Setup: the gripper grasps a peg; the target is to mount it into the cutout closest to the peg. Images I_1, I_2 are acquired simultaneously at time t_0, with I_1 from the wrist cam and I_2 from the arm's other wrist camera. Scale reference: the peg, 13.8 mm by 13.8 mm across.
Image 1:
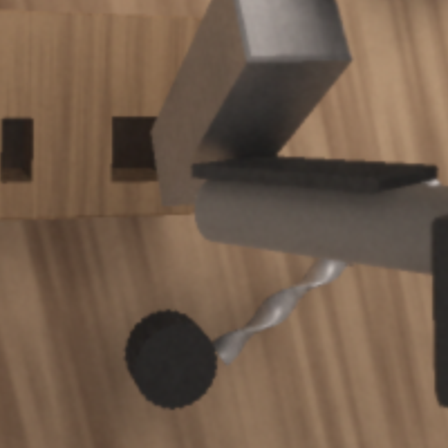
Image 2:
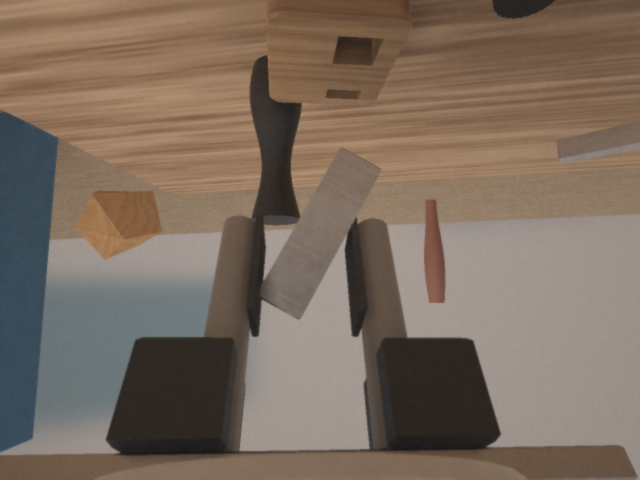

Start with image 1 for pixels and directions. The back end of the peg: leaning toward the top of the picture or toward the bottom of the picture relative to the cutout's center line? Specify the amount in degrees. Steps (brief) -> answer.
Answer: Tip at (194, 167)
30 mm back along its center line: (244, 84)
If it were straight, that would be at (253, 193)
The difference has a component of 105.9 px toward the top of the picture
At about 7.1 px/mm, that's 105.9 / 7.1 = 14.9 mm
Its back end leans asin(14.9 / 30) = 30° that way, so its tip points toward the bottom of the picture
Answer: 30° up
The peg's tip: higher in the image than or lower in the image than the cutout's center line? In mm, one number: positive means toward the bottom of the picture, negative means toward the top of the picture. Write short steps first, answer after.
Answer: Tip at (194, 167), cutout at (144, 149)
Gap along the axis ≈ 38.7 mm
Pushed straight in, it lands at (145, 145)
Its miss has a component of 4.1 px toward the top of the picture
Scale that way ≈ 4.63 px/mm
Offset = 4.1 / 4.63 = 0.9 mm
Answer: -0.9
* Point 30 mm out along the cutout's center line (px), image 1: (179, 166)
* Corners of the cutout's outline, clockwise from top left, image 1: (112, 116), (176, 116), (175, 181), (111, 182)
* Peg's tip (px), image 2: (357, 165)
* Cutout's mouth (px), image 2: (356, 51)
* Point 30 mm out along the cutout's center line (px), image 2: (359, 139)
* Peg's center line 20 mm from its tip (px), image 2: (327, 220)
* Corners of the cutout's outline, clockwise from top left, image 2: (338, 36), (383, 38), (372, 65), (332, 63)
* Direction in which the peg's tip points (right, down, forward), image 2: [0.48, -0.86, 0.17]
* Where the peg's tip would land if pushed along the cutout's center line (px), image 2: (354, 50)
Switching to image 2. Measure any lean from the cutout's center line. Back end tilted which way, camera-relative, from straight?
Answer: Toward the camera.
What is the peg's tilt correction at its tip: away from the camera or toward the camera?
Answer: The tip needs 6° toward the camera.
